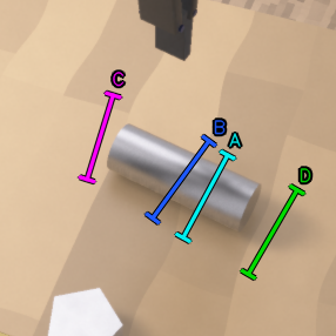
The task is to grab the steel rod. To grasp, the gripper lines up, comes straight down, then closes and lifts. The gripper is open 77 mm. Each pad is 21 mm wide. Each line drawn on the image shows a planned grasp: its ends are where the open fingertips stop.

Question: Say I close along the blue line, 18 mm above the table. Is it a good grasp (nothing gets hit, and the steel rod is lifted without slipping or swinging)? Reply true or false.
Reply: true
